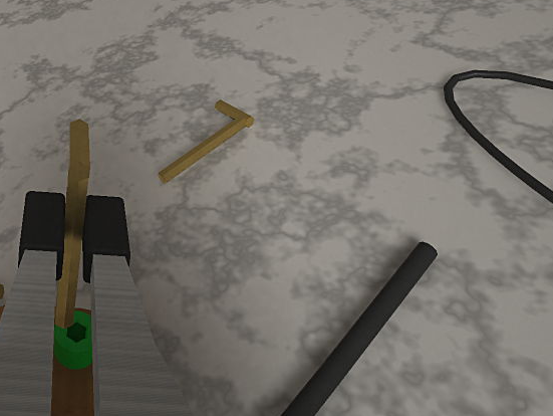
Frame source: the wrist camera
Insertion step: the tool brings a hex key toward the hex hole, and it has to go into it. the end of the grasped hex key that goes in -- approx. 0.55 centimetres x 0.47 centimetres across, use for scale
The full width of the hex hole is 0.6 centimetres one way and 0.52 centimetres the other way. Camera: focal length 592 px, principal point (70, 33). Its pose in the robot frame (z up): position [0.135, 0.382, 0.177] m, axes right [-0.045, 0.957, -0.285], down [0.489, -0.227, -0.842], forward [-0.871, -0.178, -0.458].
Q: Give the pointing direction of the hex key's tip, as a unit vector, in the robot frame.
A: [0.14, -0.35, -0.93]

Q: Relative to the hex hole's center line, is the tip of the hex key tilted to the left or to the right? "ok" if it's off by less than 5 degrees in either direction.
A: ok

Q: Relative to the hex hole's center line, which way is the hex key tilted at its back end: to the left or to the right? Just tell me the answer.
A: Right

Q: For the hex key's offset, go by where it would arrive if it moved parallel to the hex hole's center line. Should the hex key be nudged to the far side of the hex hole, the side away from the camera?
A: Yes

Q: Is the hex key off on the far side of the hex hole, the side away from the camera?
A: No

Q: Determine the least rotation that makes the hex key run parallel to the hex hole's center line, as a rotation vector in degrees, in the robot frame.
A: [2, 8, -3]

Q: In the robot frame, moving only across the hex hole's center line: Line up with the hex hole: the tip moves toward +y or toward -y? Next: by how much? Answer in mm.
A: +y, 3.4 mm

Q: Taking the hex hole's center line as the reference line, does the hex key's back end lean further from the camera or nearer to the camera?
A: Further

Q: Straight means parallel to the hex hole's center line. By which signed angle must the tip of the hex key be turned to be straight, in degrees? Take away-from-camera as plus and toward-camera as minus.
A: +8.3°
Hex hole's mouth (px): (76, 330)
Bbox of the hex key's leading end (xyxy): [54, 313, 72, 329]
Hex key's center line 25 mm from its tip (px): (71, 245)
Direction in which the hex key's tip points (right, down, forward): [-0.08, 0.93, 0.36]
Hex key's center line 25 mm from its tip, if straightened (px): (67, 255)
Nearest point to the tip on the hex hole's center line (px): (77, 315)
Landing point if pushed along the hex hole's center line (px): (63, 336)
